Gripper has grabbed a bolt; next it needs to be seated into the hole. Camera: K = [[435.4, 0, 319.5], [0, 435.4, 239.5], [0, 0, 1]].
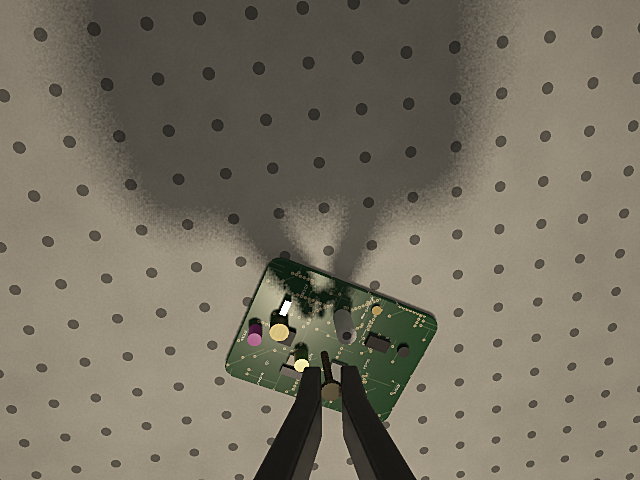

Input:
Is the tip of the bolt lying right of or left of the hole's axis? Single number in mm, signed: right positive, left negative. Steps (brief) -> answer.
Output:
Tip at [324, 353], hole at [346, 335]
Gap along the axis ≈ 2.5 mm
Pushed straight in, it lands at [323, 350]
Its miss has a component of 25.8 px left
Scale that way ≈ 2.57 px/mm
Offset = 25.8 / 2.57 = 10.0 mm
Final answer: -10.0
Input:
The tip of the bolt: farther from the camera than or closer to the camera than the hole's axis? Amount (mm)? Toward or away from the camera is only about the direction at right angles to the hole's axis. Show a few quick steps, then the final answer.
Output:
Tip at [324, 353], hole at [346, 335]
Gap along the axis ≈ 2.5 mm
Pushed straight in, it lands at [323, 350]
Its miss has a component of 9.2 px farther from the camera
Scale that way ≈ 2.27 px/mm
Offset = 9.2 / 2.27 = 4.1 mm
Final answer: Farther, 4.1 mm
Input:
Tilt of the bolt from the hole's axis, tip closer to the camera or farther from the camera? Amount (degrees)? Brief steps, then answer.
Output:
If it were straight, the bolt would be seen about 32° from end-on
It's seen about 33° from end-on
Its tail end leans 33 - 32 = 1° farther from the camera, so its tip points closer to the camera
Final answer: Closer, 1°
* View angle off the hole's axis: 30°
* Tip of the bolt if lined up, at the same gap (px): [347, 339]
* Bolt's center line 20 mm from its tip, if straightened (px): [329, 385]
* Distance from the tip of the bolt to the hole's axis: 10.8 mm
